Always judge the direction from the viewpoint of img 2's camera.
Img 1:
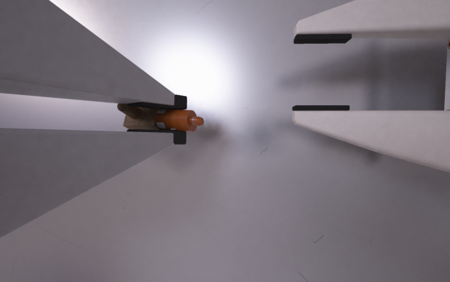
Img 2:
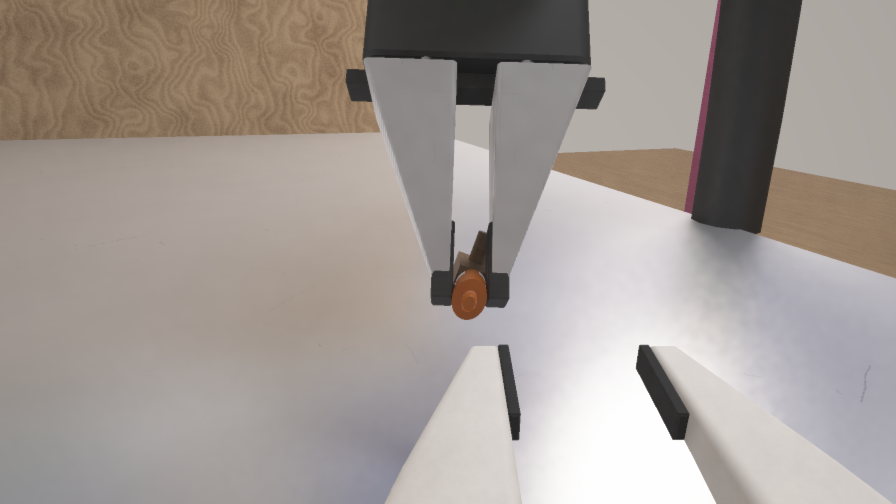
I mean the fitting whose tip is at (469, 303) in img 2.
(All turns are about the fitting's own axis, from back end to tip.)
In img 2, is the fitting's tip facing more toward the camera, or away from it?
toward

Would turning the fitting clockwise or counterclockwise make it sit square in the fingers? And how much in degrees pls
counterclockwise, 18 degrees

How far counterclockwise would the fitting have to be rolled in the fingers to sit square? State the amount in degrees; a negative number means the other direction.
18
